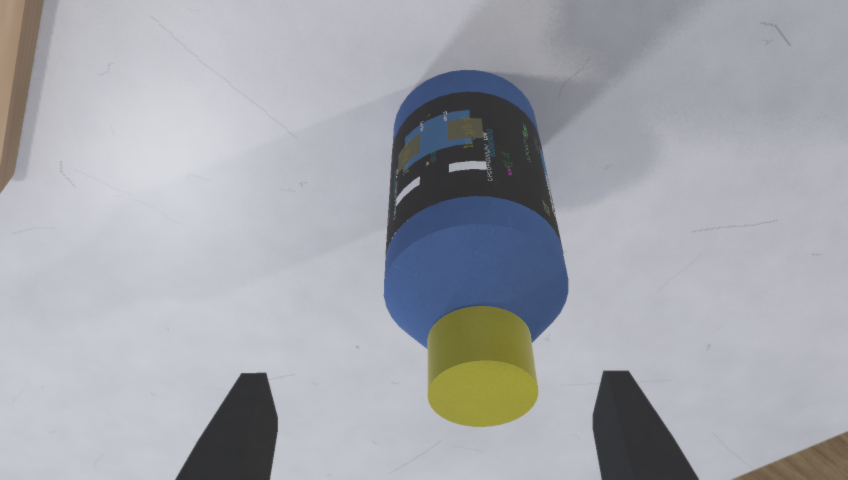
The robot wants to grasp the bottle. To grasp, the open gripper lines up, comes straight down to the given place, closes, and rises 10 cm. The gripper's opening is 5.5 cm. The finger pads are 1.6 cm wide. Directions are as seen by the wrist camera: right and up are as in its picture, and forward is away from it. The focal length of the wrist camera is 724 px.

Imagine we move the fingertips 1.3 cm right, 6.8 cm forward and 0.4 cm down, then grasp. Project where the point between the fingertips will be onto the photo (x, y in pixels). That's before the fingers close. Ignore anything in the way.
(481, 354)

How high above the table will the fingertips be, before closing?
10.7 cm

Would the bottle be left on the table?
No.
